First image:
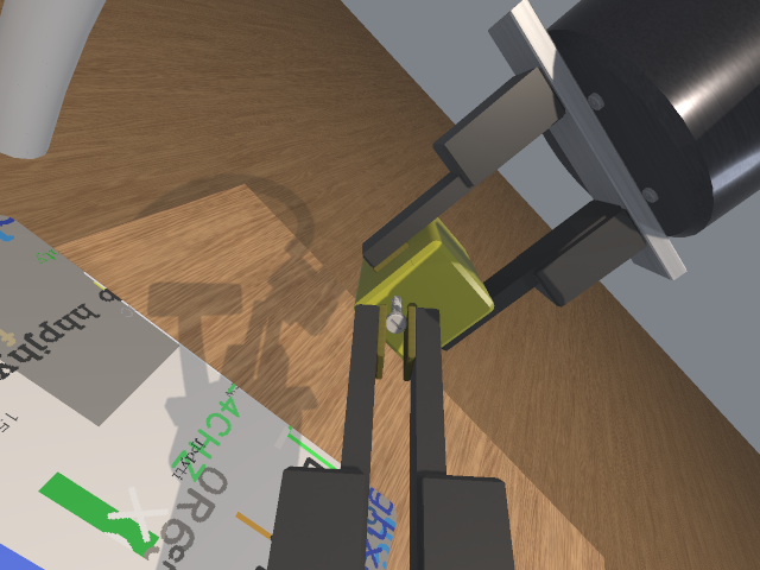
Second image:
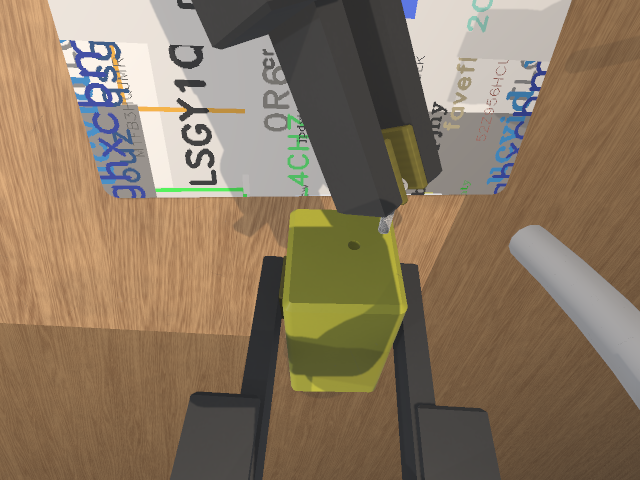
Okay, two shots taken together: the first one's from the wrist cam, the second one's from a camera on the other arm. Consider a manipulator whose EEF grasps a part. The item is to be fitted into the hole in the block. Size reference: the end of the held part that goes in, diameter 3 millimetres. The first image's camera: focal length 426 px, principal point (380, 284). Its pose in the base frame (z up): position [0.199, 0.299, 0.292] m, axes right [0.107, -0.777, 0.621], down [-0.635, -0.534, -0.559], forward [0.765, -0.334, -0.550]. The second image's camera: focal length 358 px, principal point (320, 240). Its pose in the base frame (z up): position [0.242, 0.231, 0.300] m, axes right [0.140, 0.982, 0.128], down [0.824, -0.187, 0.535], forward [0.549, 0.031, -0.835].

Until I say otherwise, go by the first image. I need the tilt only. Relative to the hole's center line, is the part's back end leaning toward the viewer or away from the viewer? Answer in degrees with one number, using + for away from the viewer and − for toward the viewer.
0

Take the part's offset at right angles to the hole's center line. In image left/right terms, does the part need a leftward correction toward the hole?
No

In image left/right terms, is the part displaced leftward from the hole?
Yes

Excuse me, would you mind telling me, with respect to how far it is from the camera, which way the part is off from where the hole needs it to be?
Too near the camera

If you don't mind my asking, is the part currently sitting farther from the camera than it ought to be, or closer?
closer
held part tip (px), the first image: (396, 300)
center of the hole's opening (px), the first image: (412, 307)
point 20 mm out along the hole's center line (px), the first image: (415, 339)
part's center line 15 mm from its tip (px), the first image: (395, 323)
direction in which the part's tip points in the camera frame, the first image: [0.05, -0.38, 0.93]
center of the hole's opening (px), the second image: (354, 245)
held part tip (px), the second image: (383, 230)
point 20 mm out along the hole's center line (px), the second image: (362, 189)
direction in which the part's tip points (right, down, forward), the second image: [-0.05, 0.67, 0.74]
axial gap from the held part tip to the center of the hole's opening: 6 mm
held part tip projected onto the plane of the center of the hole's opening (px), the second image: (380, 244)
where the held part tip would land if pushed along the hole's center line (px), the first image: (396, 292)

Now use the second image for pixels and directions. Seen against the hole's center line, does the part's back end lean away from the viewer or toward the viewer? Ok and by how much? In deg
away, 1°
